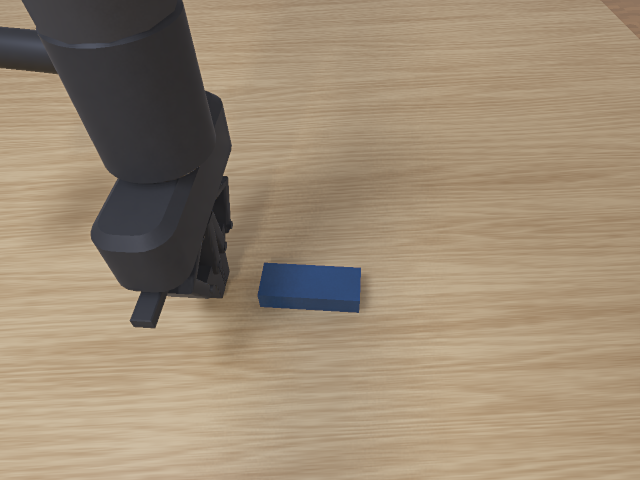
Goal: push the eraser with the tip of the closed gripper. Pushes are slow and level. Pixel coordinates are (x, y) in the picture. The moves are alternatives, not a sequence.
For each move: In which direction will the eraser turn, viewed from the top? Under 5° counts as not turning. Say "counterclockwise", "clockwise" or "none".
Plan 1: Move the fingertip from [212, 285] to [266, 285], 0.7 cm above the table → none
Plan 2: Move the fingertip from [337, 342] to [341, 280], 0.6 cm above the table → counterclockwise
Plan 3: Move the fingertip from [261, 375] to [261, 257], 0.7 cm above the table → clockwise
